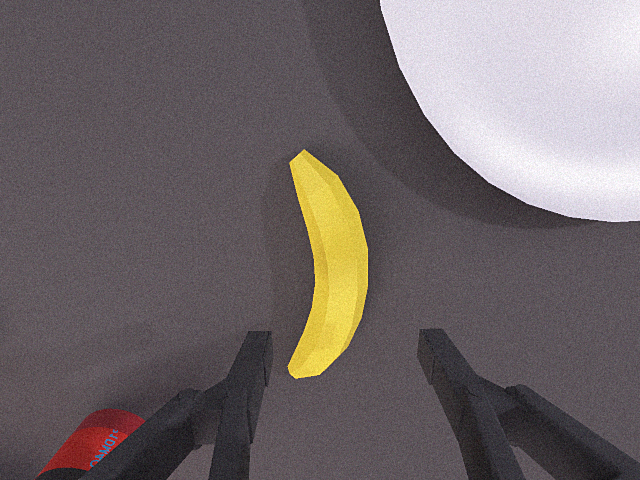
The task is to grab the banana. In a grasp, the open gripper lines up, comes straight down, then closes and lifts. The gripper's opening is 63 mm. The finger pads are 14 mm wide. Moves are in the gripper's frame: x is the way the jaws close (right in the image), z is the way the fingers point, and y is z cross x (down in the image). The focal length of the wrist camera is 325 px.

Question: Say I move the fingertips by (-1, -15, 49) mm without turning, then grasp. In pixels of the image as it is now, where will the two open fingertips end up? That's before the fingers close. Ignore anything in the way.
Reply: (281, 267) and (393, 265)

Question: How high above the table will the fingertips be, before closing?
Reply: 11 mm

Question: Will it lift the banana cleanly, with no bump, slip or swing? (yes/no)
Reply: yes

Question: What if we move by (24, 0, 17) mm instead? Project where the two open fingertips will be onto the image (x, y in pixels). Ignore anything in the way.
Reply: (327, 321) and (458, 320)
